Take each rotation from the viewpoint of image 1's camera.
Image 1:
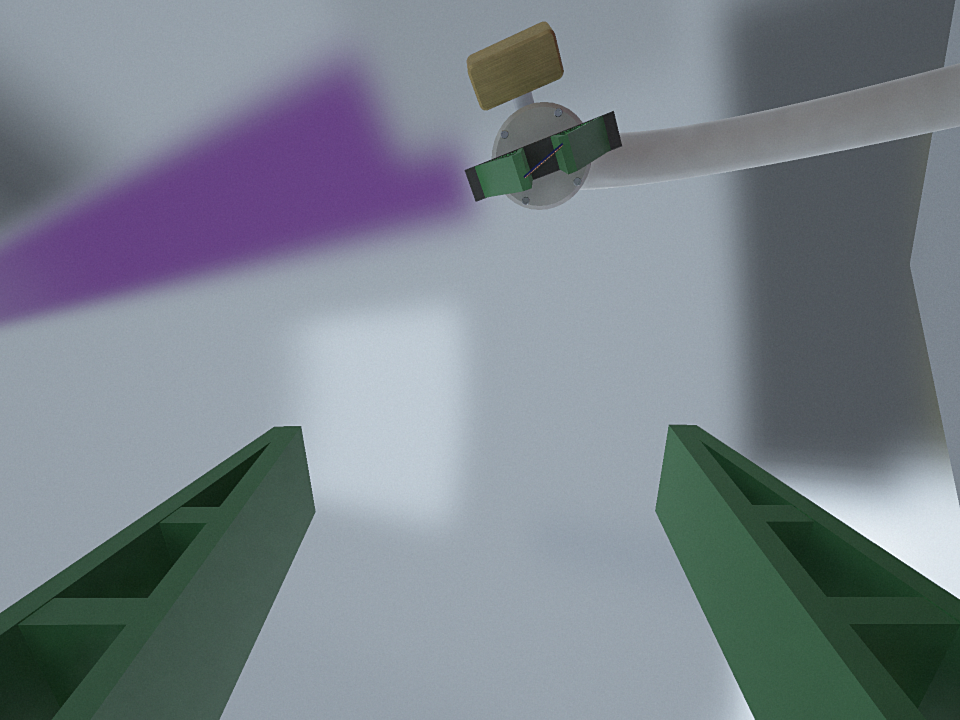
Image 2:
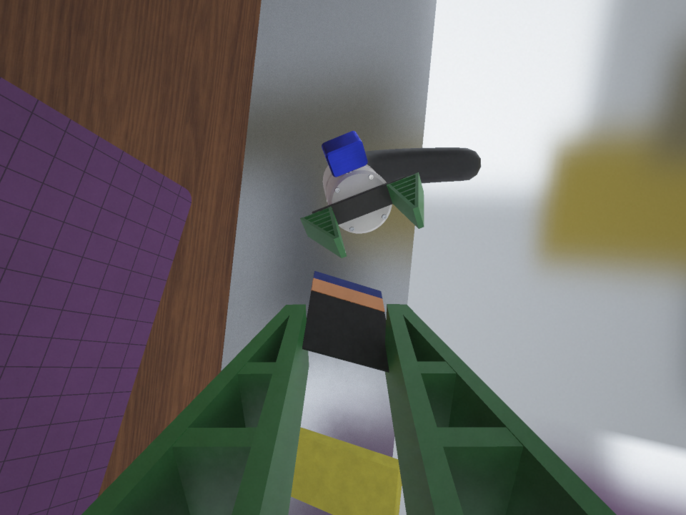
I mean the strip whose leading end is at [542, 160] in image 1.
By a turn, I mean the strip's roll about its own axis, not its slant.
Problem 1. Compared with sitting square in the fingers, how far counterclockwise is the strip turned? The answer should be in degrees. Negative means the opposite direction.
20
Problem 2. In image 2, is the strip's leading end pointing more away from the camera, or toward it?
away
